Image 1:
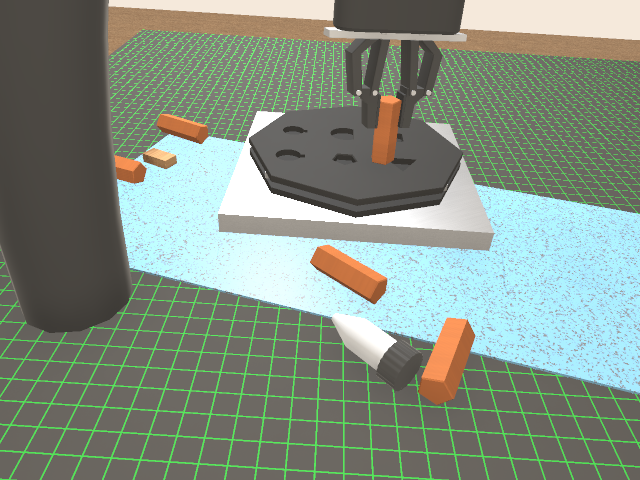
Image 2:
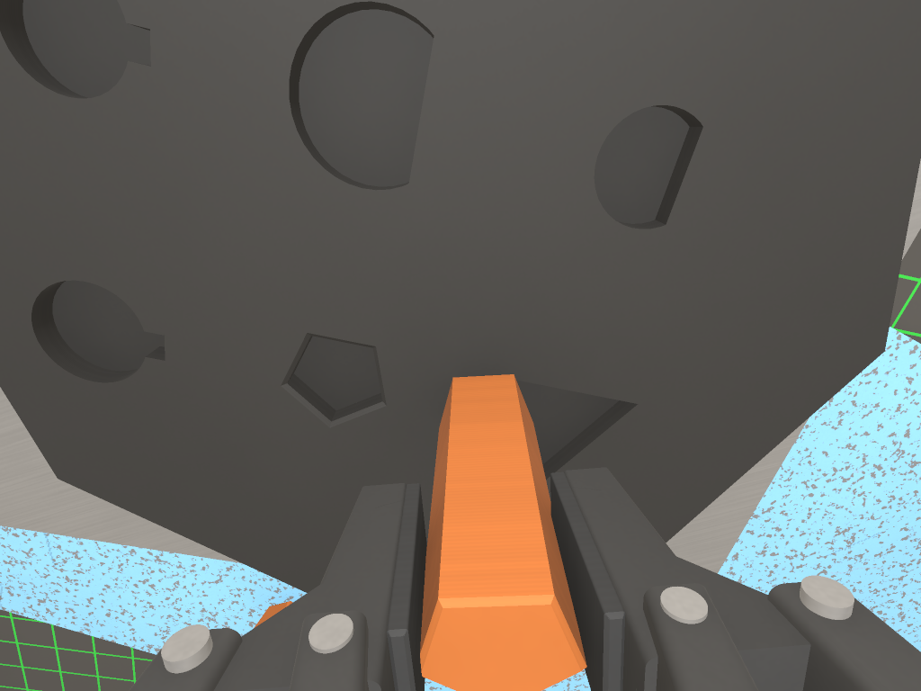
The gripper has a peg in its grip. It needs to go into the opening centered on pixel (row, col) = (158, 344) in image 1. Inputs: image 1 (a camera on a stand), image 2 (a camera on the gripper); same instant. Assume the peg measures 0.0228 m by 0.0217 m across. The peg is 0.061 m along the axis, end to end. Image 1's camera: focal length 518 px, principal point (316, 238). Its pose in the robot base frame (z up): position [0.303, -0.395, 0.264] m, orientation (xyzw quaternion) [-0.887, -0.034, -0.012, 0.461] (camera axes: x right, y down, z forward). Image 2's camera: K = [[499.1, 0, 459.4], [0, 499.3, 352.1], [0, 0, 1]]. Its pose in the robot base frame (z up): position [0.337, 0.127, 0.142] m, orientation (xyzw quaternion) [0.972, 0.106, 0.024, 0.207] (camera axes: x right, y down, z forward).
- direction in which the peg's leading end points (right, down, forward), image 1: [-0.03, 0.82, 0.57]
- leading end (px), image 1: (381, 159)

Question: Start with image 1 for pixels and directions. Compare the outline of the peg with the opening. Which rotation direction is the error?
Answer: Counterclockwise
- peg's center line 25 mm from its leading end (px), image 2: (489, 476)
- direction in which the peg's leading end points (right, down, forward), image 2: [0.02, -0.40, 0.91]
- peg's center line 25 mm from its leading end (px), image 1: (384, 136)
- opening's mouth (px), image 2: (336, 380)
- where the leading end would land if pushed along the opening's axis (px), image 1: (381, 161)
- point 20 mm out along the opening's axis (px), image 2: (313, 427)
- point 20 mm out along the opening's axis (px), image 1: (346, 140)
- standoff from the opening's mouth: 1 mm
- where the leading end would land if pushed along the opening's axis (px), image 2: (485, 407)
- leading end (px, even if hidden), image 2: (485, 410)

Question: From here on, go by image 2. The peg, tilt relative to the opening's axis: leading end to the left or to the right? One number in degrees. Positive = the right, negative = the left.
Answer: 1
